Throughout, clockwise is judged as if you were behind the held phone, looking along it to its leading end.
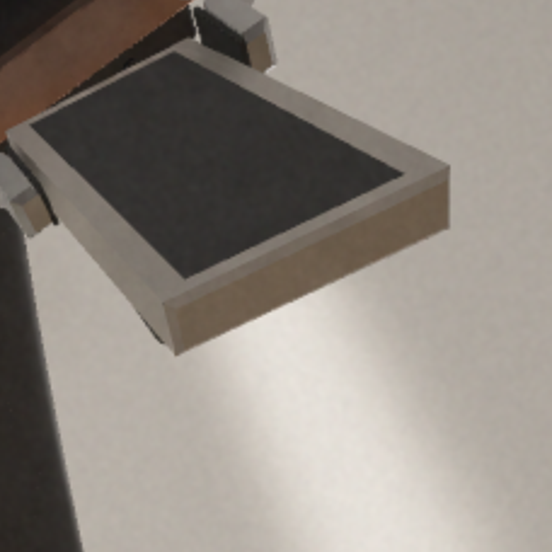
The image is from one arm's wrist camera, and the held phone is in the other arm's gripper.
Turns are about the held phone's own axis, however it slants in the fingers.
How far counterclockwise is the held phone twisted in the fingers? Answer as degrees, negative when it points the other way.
9
